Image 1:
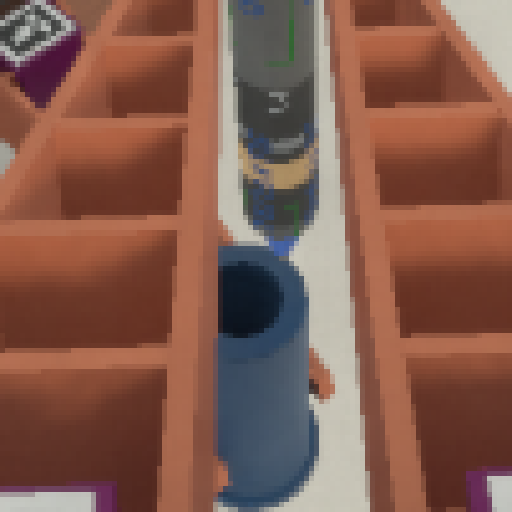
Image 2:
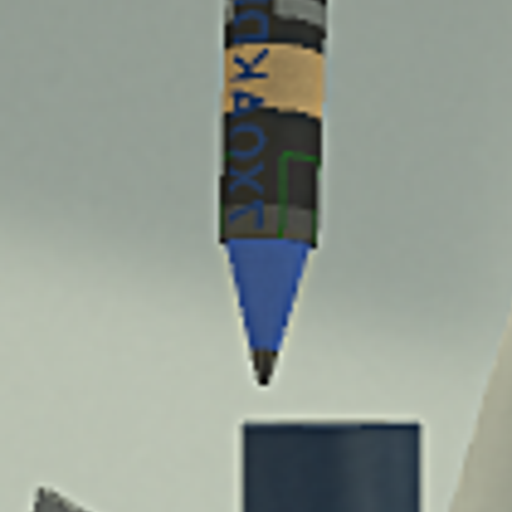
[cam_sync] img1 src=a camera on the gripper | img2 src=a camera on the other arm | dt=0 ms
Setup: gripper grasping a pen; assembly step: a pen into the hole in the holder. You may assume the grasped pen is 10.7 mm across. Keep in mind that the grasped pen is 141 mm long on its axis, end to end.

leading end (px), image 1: (282, 258)
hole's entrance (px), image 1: (241, 299)
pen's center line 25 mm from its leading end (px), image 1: (279, 166)
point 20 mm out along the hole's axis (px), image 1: (235, 221)
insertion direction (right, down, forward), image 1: [0.03, 0.73, 0.68]
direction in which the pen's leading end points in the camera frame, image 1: [0.03, 0.69, 0.72]
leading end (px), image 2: (263, 385)
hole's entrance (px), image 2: (331, 423)
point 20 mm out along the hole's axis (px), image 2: (331, 233)
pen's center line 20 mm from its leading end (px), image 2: (269, 196)
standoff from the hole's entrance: 4.0 mm
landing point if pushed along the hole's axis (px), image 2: (263, 422)
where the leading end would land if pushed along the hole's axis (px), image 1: (283, 273)

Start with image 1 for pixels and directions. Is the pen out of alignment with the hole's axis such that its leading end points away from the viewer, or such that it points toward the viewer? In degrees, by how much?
4 degrees away

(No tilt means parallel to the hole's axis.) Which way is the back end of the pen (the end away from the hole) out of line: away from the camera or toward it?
Toward it

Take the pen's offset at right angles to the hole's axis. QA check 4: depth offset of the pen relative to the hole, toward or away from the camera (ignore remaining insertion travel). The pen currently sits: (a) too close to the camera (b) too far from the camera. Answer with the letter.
b

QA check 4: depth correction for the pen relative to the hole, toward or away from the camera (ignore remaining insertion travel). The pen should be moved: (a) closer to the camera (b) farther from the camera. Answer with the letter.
a

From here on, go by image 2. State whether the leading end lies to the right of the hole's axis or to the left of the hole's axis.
left
